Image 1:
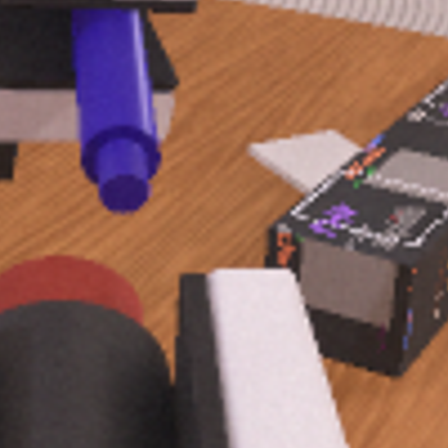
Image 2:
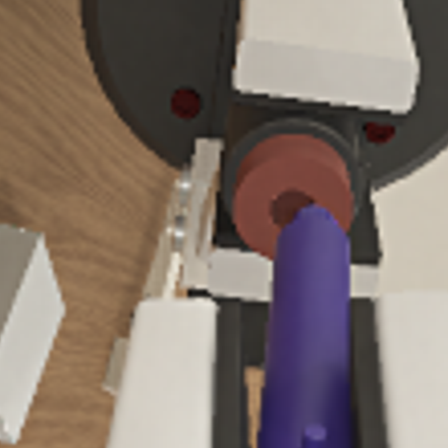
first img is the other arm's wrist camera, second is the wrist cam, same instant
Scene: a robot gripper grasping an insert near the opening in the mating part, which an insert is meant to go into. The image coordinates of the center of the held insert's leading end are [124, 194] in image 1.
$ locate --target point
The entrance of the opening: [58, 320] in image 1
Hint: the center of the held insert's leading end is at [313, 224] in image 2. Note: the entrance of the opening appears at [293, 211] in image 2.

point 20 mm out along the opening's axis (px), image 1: [56, 156]
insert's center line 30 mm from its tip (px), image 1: [105, 16]
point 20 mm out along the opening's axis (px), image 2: [296, 309]
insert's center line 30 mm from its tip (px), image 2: [305, 417]
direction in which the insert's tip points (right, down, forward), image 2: [0.01, -0.43, 0.90]
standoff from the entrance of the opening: 13.6 mm
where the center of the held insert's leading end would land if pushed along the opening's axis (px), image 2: [309, 164]
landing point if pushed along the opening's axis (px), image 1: [133, 310]
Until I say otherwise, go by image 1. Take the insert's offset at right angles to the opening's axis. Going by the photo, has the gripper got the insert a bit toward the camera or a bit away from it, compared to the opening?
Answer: A bit toward the camera, 0.7 mm.
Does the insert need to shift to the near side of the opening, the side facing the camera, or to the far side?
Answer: far
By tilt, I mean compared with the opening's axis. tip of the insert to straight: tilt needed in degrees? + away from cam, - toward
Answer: +2°
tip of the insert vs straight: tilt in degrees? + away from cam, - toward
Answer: -2°
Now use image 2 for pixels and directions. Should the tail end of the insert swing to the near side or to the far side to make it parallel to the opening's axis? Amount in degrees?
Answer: 0 degrees
